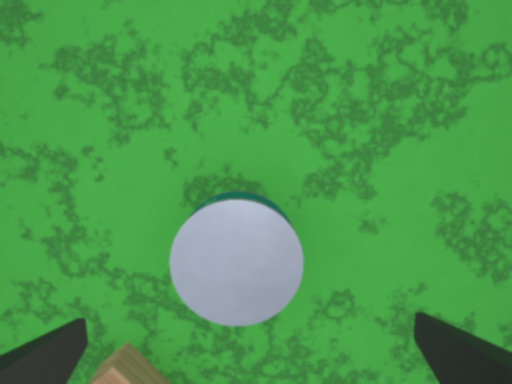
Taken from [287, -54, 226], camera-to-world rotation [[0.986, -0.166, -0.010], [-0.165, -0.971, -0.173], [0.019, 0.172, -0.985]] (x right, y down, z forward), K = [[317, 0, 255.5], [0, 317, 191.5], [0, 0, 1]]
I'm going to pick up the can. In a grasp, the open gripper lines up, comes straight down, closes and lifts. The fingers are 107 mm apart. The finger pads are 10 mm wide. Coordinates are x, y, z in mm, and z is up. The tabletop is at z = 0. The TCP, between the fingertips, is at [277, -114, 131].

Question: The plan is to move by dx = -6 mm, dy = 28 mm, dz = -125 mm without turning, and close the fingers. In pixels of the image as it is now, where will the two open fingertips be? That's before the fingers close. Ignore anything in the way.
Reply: [159, 187] and [312, 185]

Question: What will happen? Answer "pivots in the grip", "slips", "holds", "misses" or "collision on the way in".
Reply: slips
